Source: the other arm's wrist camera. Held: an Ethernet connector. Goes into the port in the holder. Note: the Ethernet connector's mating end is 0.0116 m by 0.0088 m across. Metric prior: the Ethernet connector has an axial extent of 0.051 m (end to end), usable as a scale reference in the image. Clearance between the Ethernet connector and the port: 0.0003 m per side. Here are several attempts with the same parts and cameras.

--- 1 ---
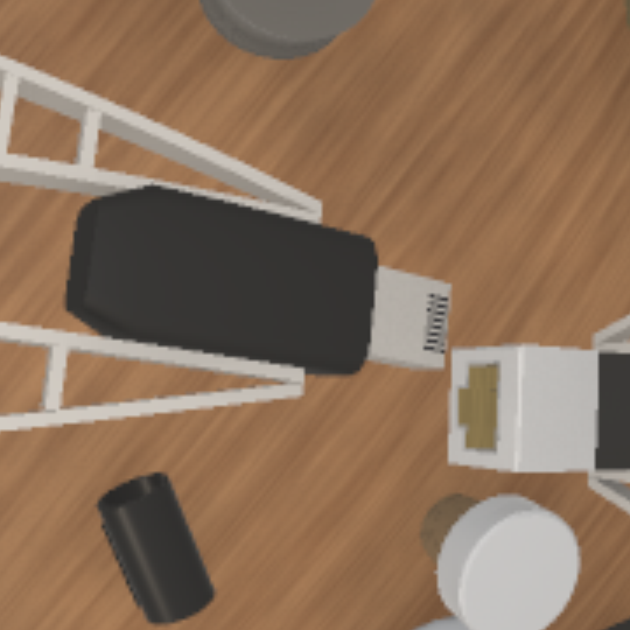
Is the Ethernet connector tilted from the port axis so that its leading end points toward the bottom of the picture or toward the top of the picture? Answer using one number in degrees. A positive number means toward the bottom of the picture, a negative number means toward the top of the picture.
+6

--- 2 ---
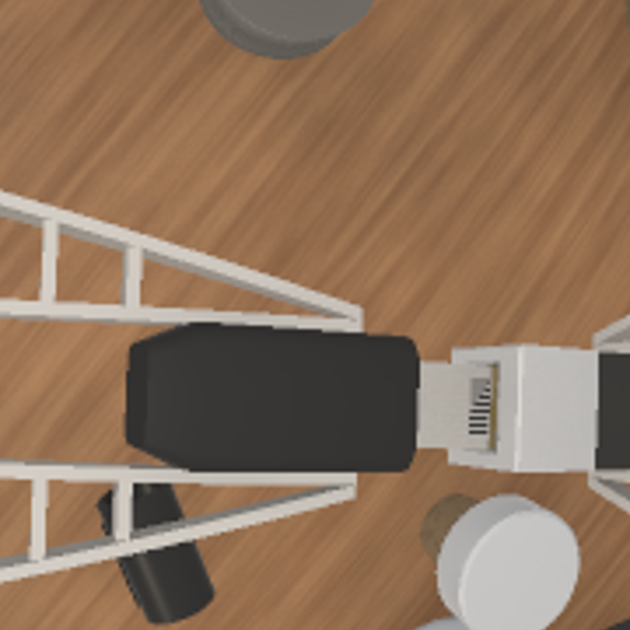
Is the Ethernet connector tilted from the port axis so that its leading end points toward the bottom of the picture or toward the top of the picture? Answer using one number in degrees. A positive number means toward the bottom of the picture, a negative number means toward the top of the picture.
0
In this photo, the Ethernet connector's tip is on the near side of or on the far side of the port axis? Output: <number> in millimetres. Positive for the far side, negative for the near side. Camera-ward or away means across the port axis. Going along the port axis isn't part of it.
0

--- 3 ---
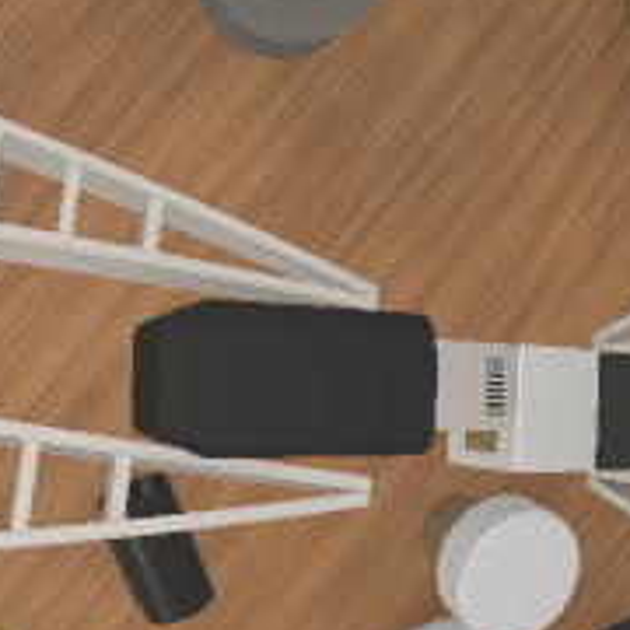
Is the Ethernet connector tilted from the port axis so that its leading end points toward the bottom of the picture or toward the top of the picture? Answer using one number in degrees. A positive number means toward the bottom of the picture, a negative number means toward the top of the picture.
-1
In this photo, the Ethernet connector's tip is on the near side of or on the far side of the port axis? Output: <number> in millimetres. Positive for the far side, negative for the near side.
-4
